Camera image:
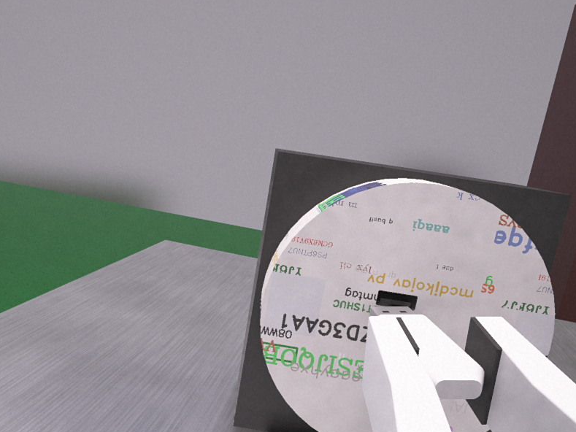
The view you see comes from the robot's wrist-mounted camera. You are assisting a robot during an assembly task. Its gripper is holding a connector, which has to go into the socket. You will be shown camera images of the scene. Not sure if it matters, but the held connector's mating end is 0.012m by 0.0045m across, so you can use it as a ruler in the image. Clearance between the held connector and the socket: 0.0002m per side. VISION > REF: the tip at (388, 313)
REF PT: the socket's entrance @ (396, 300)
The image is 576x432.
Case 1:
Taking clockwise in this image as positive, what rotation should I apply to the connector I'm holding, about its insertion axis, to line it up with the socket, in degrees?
+8°

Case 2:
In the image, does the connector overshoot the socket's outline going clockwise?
No.

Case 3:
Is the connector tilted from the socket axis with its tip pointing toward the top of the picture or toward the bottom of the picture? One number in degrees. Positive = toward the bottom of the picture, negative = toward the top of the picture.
1

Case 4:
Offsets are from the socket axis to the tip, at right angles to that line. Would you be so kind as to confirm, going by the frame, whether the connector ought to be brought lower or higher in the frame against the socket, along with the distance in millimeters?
Higher, 3.7 mm
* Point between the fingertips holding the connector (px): (429, 352)
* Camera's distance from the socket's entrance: 17.9 cm
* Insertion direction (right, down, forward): [0.07, -0.20, 0.98]
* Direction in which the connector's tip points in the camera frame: [0.01, -0.19, 0.98]
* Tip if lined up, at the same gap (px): (397, 302)
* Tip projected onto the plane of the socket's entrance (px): (387, 311)
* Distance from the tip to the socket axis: 4.5 mm
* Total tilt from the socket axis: 3°
